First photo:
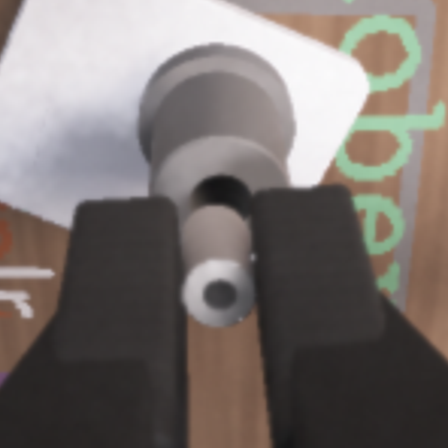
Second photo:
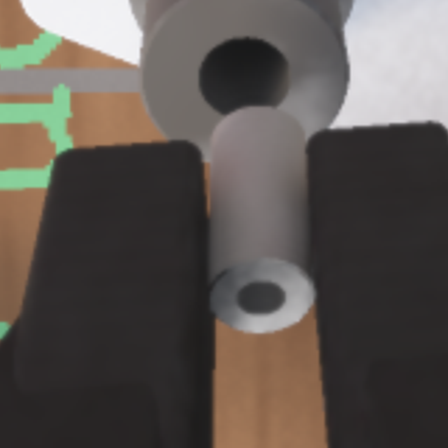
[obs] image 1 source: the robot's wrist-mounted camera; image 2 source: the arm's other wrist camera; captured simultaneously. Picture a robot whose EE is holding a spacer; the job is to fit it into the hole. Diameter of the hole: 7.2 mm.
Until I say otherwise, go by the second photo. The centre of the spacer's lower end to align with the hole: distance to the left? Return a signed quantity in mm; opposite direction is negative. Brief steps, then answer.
Tip at (258, 142), hole at (244, 78)
Gap along the axis ≈ 8.3 mm
Pushed straight in, it lands at (256, 87)
Its miss has a component of 11.4 px to the right
Scale that way ≈ 13.04 px/mm
Offset = 11.4 / 13.04 = 0.9 mm
Answer: +0.9
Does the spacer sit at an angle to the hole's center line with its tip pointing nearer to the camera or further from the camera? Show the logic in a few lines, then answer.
Tip at (258, 142)
10 mm back along its center line: (260, 242)
If it were straight, that would be at (261, 219)
The difference has a component of 24.9 px further from the camera
At about 12.85 px/mm, that's 24.9 / 12.85 = 1.9 mm
Its rear end leans asin(1.9 / 10) = 11° that way, so its tip points nearer to the camera
Answer: nearer
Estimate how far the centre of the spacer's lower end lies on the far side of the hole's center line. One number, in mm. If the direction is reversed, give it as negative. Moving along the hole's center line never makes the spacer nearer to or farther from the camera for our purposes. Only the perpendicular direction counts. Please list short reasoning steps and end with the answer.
The second photo: tip at (258, 142), hole at (244, 78)
The first photo: tip at (214, 236), hole at (221, 202)
Let g be the gap along the axis, d the offset away from the second photo's camera, and s the offset to the right in the second photo
s ≈ 0.9 mm
In the second photo it looks 4.6 mm out along the axis: 0.47 g + 0.88 d - 0.01 s = 4.6
In the first photo it looks 3.5 mm out along the axis: 0.51 g - 0.86 d - 0.02 s = 3.5
Solving: g = 8.3 mm, d = 0.8 mm
Answer: +0.8
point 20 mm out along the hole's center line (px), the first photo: (227, 309)
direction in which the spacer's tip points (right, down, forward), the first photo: [-0.14, -0.19, 0.97]
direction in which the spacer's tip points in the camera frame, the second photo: [-0.10, -0.55, 0.83]
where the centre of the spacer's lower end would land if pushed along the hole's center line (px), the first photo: (213, 196)
